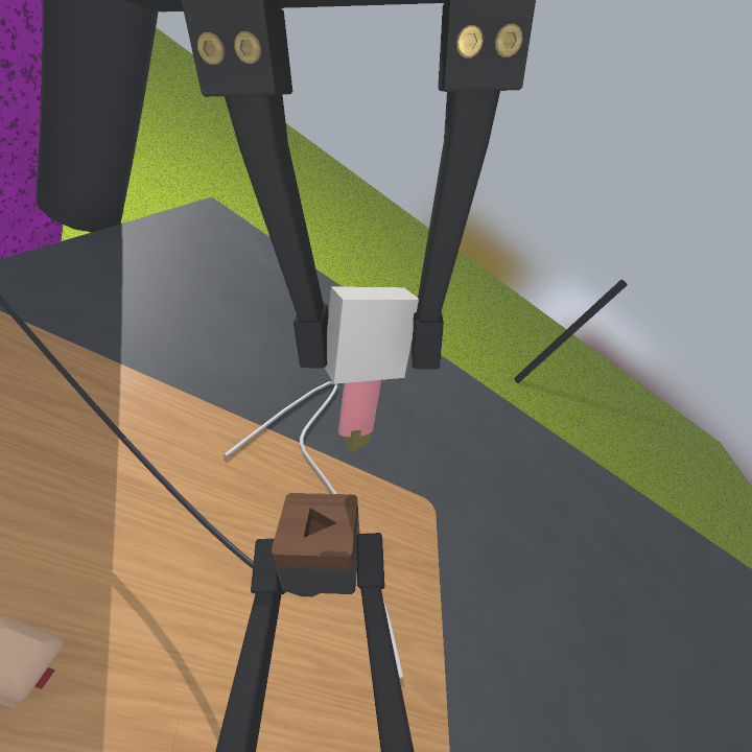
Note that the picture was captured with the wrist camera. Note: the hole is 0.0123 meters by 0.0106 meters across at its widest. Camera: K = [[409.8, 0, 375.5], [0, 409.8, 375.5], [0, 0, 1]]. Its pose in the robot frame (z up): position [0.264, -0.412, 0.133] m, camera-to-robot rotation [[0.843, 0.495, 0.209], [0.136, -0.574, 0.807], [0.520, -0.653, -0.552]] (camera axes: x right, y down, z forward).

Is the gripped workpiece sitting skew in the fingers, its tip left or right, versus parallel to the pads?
Left
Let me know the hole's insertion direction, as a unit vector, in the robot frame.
[0.54, 0.00, -0.84]
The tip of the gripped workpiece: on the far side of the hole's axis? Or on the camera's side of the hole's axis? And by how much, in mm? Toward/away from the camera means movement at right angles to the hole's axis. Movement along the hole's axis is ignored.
26 mm to the far side
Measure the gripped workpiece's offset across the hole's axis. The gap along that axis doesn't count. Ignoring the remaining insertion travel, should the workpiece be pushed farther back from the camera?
No.
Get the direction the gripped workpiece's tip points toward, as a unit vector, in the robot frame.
[0.41, -0.13, -0.90]
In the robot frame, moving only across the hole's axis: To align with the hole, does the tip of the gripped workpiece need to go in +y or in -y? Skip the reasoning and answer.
-y
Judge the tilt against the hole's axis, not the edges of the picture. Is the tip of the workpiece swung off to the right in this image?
No.
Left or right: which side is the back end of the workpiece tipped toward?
Right
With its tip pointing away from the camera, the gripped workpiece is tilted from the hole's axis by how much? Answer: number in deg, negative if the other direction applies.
-5
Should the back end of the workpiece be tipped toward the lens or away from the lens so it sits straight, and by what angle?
Toward the lens, 5°
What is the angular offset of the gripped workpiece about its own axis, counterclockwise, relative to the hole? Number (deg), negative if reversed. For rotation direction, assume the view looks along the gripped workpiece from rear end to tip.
25
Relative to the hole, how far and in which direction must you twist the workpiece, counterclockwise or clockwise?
Twist it 25° clockwise.
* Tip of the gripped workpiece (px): (354, 443)
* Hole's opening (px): (316, 522)
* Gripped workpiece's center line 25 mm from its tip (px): (361, 389)
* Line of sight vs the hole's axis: 36°
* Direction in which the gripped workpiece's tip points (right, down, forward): [-0.14, 0.87, 0.48]
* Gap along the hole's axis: 9 mm
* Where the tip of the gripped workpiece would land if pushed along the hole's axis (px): (355, 460)
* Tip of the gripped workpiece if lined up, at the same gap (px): (314, 505)
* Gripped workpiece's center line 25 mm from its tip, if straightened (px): (350, 393)
